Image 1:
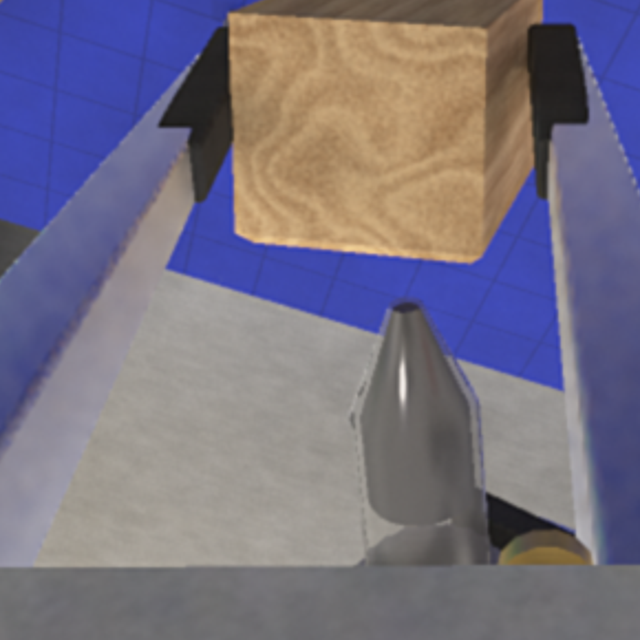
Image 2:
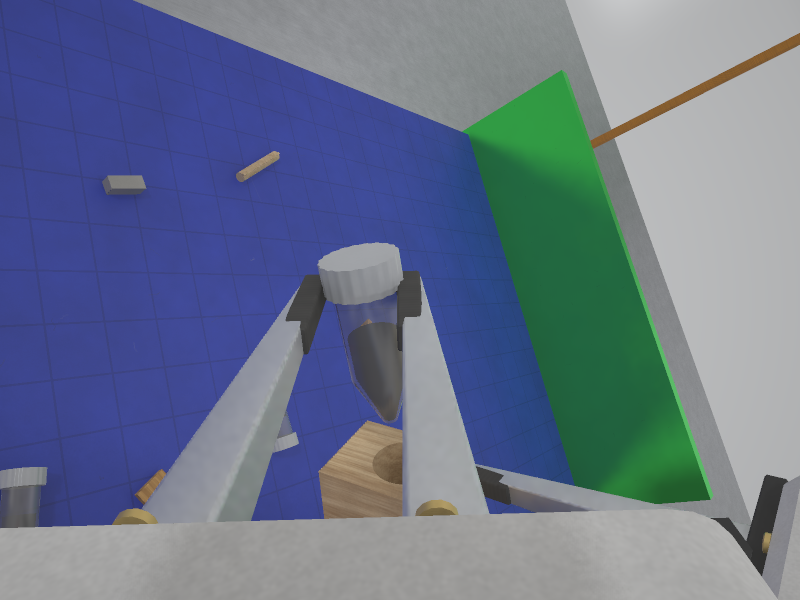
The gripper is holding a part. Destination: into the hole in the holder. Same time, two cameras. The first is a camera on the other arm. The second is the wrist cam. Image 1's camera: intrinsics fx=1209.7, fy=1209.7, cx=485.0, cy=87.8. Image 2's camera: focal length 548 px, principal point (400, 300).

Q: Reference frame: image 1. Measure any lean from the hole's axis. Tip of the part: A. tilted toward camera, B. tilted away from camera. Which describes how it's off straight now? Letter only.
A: A

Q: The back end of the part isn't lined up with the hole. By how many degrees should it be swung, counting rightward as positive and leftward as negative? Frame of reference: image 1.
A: -5°

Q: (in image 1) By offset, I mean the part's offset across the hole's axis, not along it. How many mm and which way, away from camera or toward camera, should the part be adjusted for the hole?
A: 5.2 mm toward the camera.
